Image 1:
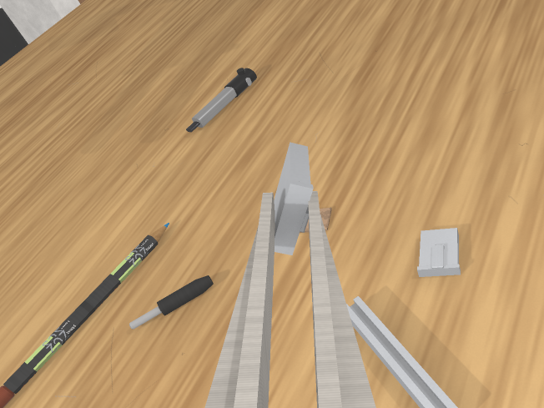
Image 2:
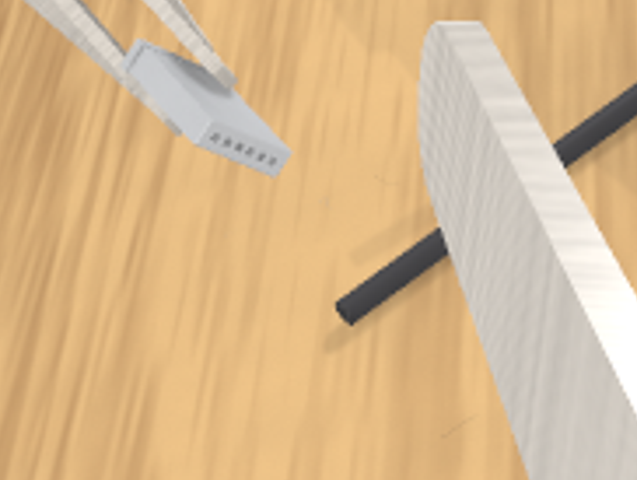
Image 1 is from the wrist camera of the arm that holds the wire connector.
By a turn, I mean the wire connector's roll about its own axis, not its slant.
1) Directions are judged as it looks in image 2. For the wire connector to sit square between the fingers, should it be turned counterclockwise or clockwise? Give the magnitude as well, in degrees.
17 degrees clockwise
